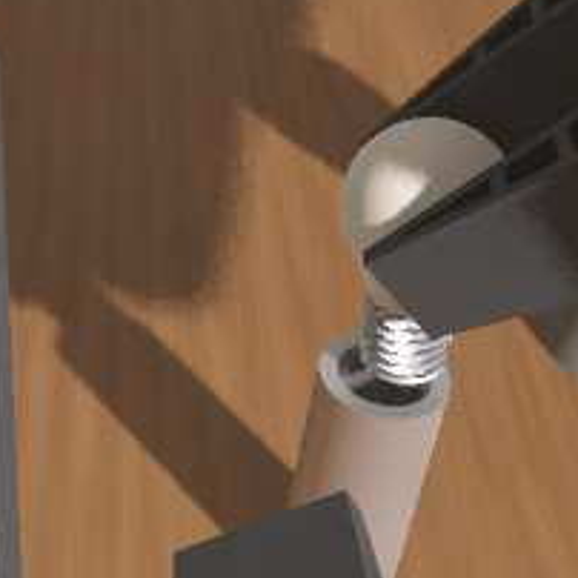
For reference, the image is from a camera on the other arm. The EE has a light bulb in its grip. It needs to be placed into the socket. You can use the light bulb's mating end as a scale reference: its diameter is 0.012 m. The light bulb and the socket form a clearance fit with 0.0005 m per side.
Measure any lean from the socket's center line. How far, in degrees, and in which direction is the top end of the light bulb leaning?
4.1° to the left
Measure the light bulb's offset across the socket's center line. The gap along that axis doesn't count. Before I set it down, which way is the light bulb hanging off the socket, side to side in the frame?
Right
